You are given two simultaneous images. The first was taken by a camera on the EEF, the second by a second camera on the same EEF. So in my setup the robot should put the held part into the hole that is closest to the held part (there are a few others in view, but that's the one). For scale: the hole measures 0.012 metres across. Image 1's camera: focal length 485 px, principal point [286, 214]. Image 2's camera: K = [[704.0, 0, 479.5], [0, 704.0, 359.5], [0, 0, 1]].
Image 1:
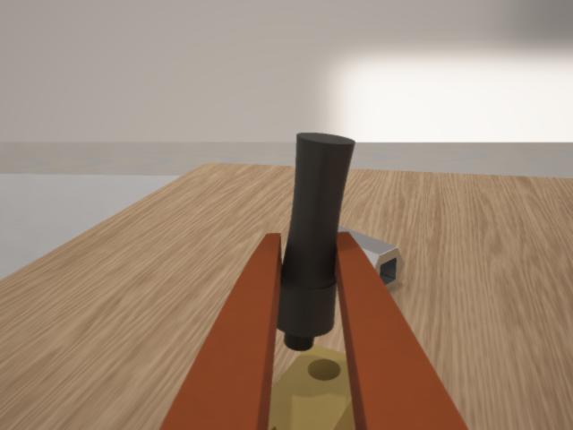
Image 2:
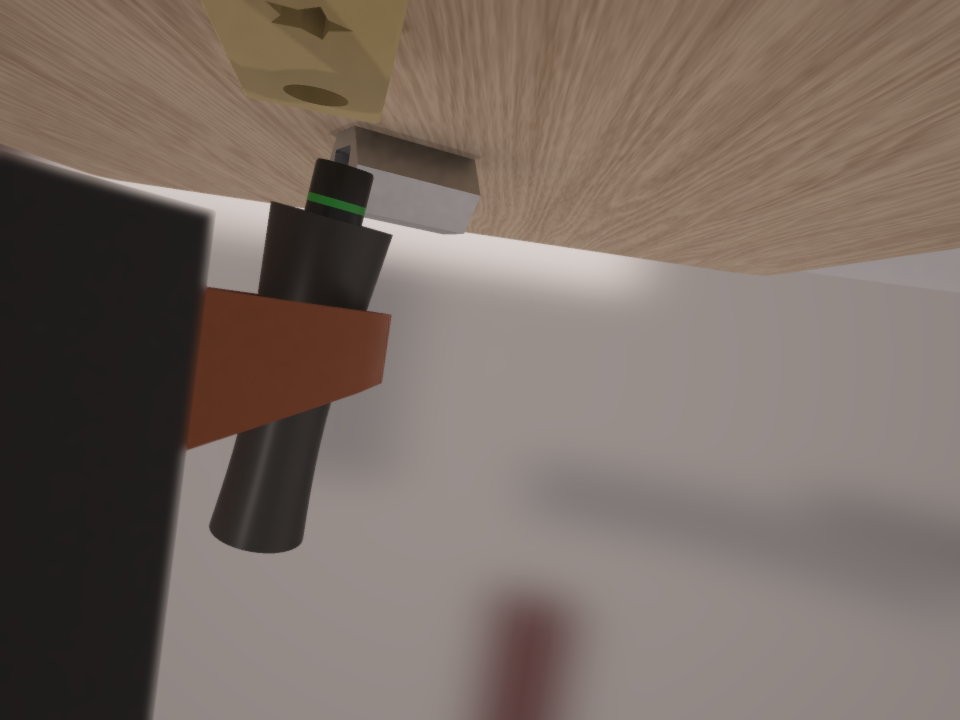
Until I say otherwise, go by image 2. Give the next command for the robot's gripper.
Tilt the held part's back end 6° to the right and 6° nearer to the camera, pivoting on its tip. Shift the held part 6.9 mm to the left and 5.9 mm further from the camera. Then push it straight in.
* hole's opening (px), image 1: [324, 369]
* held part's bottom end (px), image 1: [298, 342]
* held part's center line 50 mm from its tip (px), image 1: [316, 206]
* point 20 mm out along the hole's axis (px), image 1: [323, 321]
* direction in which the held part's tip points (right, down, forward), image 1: [-0.11, 0.94, 0.32]
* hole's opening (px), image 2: [316, 96]
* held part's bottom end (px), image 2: [345, 166]
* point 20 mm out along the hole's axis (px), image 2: [301, 203]
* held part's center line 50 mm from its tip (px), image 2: [282, 425]
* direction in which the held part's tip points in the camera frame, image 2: [0.27, -0.95, -0.15]
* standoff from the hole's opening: 12.7 mm
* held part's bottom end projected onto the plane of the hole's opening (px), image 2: [355, 95]
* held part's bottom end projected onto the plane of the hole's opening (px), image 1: [299, 372]
